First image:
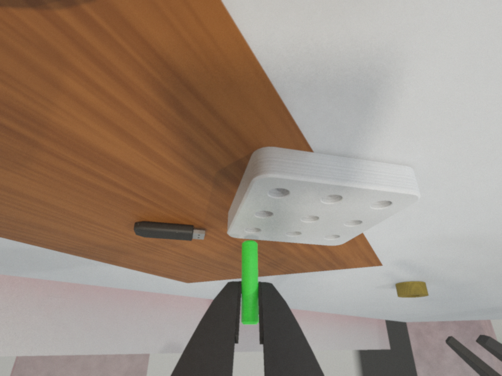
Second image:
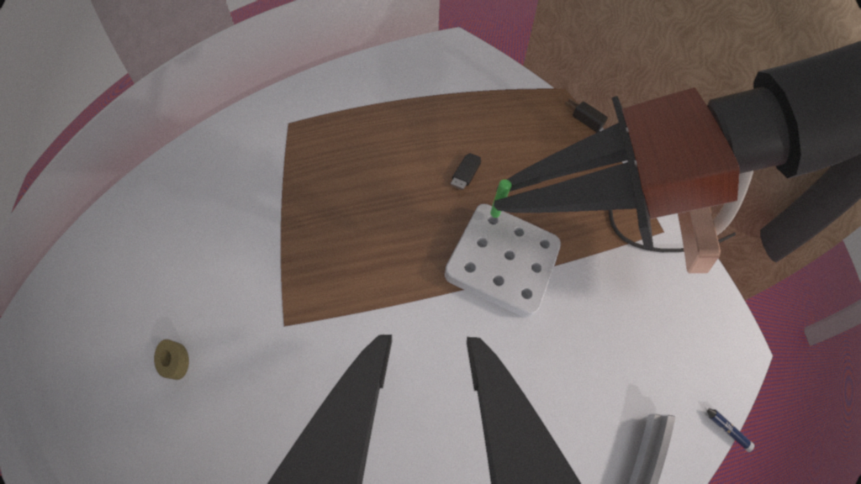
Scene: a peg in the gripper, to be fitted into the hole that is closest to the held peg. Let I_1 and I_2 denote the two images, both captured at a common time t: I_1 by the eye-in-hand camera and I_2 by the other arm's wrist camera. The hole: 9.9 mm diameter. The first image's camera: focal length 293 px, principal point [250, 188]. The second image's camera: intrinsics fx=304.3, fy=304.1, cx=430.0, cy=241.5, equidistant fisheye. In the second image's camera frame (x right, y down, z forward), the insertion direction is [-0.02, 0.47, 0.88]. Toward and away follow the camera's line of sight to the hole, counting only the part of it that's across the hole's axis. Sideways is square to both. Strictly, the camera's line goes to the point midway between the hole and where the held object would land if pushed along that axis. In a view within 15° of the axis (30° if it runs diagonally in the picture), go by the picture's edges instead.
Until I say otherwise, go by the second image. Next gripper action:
Move the peg 1.9 mm to the near side. Then guide it straight in.
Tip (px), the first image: [249, 242]
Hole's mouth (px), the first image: [252, 230]
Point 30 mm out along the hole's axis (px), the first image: [252, 279]
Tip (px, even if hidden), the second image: [494, 213]
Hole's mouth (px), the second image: [492, 219]
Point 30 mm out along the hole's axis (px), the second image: [499, 201]
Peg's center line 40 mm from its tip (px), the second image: [504, 187]
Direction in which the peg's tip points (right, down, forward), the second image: [-0.01, 0.45, 0.89]
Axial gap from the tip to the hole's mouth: 7.6 mm
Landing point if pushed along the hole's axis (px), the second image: [493, 218]
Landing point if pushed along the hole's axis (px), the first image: [249, 230]
